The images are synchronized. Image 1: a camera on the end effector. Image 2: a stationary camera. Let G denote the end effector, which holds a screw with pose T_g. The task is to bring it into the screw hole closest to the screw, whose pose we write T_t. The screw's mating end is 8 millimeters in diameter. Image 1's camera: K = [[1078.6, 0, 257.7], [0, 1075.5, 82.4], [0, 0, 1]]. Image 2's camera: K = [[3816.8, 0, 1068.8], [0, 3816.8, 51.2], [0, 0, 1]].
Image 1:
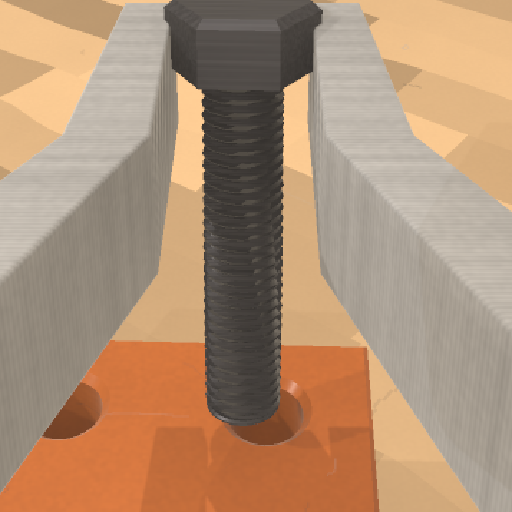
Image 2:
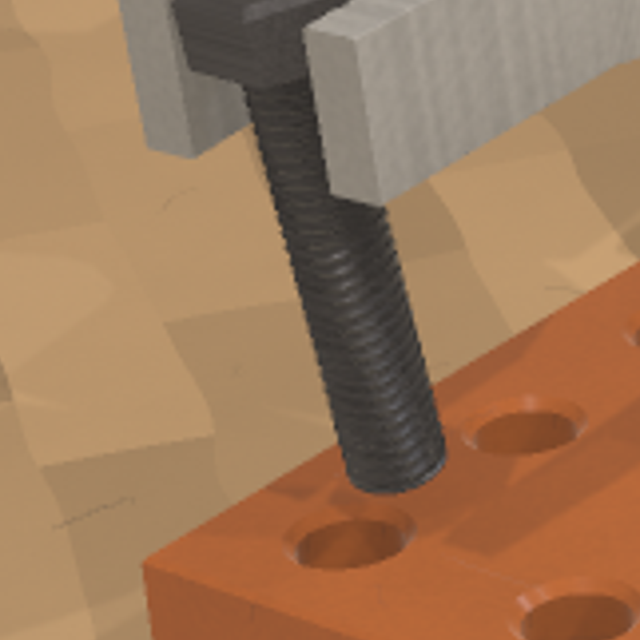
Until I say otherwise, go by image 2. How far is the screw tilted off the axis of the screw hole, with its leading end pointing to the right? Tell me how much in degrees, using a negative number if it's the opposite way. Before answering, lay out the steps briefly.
Leading end at [398, 465]
30 mm back along its center line: [311, 135]
If it were straight, that would be at [358, 106]
The difference has a component of 49.4 px to the left
At about 13.94 px/mm, that's 49.4 / 13.94 = 3.5 mm
Its rear end leans asin(3.5 / 30) = 7° that way, so its leading end points to the right
Answer: 7
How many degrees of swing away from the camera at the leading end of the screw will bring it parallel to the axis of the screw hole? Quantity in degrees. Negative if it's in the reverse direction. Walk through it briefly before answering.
If it were straight, the screw would be seen about 62° from end-on
It's seen about 56° from end-on
Its rear end leans 62 - 56 = 6° nearer to the camera, so its leading end points further from the camera
Answer: -6
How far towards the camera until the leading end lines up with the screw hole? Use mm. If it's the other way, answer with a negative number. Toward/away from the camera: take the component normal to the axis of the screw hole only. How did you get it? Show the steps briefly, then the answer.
Image 2: leading end at [398, 465], screw hole at [349, 535]
Image 1: leading end at [243, 403], screw hole at [265, 408]
Let g be the gap along the axis, d the offset away from image 2's camera, and s the offset to the right in image 2
s ≈ 4.3 mm
In image 2 it looks 4.8 mm out along the axis: 0.88 g + 0.48 d = 4.8
In image 1 it looks 0.6 mm out along the axis: 0.67 g - 0.53 d - 0.52 s = 0.6
Solving: g = 5.0 mm, d = 0.9 mm
Answer: 0.9
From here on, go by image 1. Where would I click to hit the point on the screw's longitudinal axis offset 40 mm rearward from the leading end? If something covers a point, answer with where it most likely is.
[242, 47]
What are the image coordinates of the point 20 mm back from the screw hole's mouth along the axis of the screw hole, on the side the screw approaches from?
[266, 271]
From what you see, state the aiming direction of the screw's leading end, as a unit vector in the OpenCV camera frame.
[0.00, 0.93, 0.37]
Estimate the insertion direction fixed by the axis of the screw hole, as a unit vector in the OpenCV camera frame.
[0.00, 0.85, 0.52]
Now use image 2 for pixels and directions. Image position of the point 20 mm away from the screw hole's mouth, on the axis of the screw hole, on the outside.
[321, 301]
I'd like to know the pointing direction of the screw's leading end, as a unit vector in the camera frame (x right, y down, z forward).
[0.12, 0.85, 0.51]
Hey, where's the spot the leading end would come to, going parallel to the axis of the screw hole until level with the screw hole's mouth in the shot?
[404, 522]
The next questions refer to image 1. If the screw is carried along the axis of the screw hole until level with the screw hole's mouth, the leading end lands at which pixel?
[243, 435]
